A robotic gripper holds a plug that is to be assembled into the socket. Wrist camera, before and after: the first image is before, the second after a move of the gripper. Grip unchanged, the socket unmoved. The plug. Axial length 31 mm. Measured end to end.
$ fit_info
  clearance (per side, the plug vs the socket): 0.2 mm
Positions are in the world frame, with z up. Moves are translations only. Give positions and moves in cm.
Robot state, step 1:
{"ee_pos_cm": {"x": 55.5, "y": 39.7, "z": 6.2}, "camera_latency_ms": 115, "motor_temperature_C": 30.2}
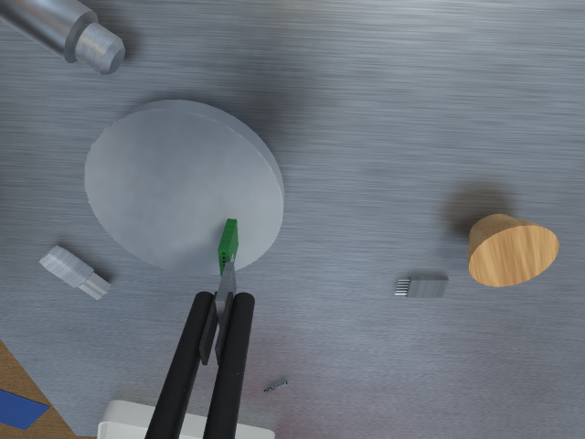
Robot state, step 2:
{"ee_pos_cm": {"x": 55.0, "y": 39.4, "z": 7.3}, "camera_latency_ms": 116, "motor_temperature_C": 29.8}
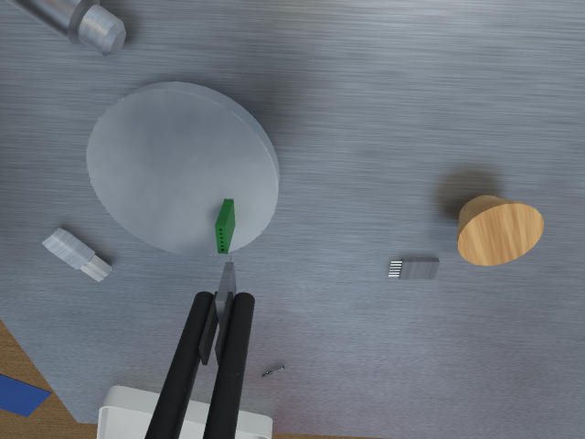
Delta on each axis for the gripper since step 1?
{"x": -0.5, "y": -0.3, "z": 1.1}
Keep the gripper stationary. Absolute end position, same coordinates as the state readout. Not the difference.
{"x": 55.0, "y": 39.4, "z": 7.3}
